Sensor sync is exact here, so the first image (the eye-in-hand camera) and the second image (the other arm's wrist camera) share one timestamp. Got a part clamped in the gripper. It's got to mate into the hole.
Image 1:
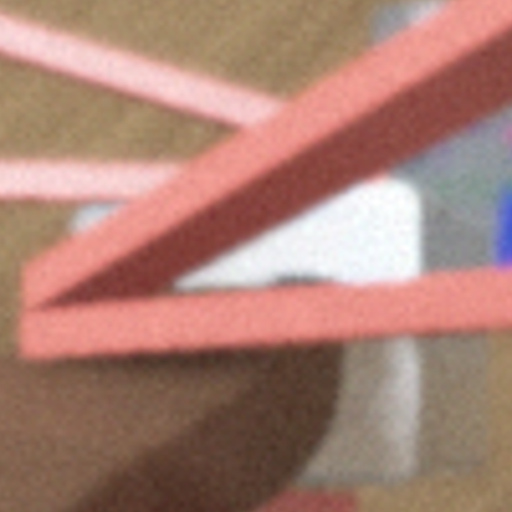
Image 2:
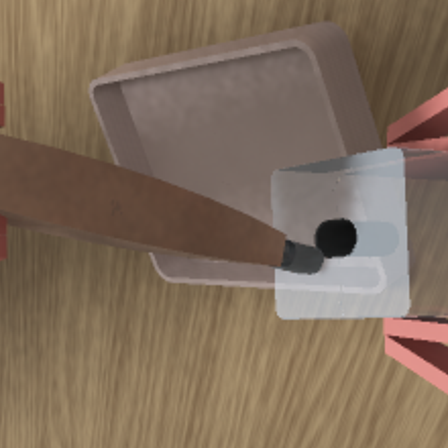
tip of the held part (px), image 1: (306, 299)
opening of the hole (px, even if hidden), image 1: (240, 340)
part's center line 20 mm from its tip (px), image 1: (204, 374)
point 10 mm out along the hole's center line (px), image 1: (189, 334)
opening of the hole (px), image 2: (335, 238)
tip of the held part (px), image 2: (307, 260)
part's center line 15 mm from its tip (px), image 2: (167, 224)
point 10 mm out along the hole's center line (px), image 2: (242, 236)
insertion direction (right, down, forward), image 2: [0.88, 0.01, 0.47]
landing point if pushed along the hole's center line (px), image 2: (310, 260)
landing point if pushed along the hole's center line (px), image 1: (308, 300)
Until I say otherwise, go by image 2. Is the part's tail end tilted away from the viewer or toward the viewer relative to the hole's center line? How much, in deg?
away, 0.4 degrees
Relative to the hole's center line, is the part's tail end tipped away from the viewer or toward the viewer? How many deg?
away, 0.4 degrees
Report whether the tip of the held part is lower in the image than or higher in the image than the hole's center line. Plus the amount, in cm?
lower, 0.19 cm
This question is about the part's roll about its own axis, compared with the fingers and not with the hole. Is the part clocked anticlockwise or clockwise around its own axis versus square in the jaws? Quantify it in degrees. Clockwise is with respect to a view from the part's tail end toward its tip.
clockwise, 6.3 degrees
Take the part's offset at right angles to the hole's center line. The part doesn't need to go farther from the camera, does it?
No, it doesn't.
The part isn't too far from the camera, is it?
Yes, it is.
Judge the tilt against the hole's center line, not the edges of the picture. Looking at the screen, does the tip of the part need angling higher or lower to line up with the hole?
Higher
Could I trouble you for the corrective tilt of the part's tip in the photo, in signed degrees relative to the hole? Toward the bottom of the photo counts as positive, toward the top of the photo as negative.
-10.7°
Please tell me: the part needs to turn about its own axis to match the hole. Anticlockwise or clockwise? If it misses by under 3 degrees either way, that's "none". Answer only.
anticlockwise
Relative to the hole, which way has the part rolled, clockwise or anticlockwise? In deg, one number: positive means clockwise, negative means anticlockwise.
6.2
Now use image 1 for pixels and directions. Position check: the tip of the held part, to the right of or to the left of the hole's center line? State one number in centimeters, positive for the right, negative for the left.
0.29
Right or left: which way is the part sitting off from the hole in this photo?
right
